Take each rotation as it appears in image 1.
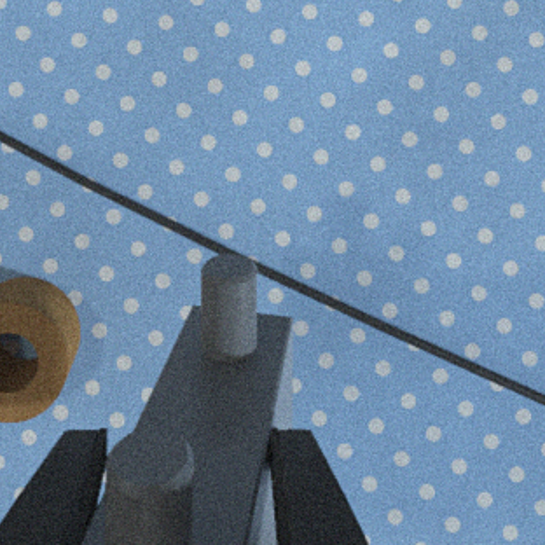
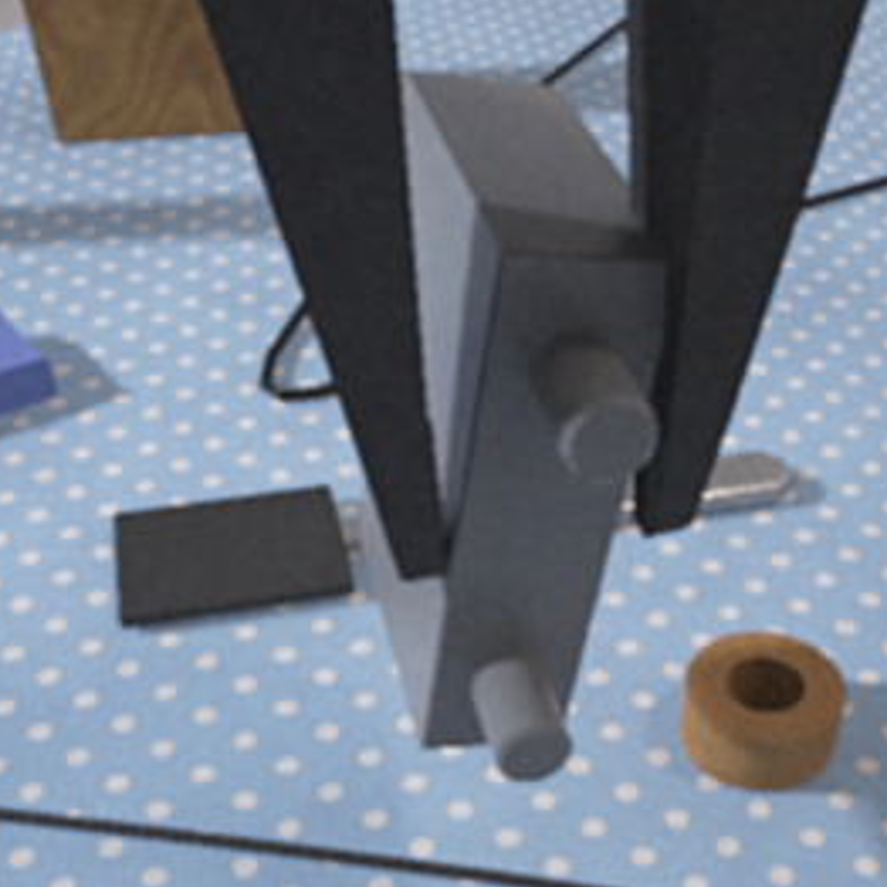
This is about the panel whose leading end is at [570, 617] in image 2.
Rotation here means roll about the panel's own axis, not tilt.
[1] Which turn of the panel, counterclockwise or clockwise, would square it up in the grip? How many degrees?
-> 12° counterclockwise

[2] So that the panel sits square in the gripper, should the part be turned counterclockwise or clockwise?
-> counterclockwise
